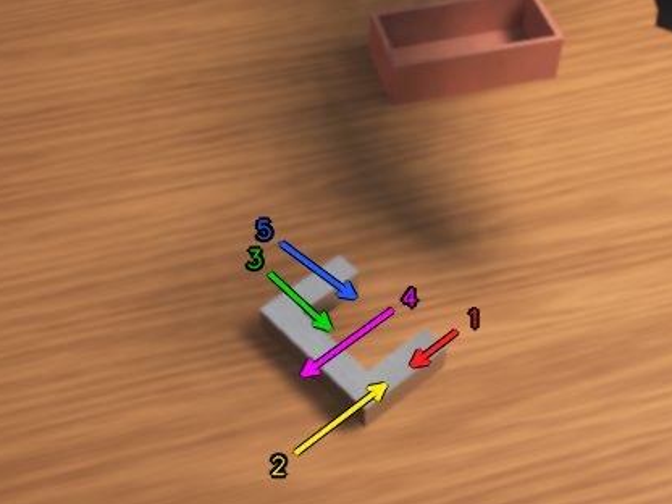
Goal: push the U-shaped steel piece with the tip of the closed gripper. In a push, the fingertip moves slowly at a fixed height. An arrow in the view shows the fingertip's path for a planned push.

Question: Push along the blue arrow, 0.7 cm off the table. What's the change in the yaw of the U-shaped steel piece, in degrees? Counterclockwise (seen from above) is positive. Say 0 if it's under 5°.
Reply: -29
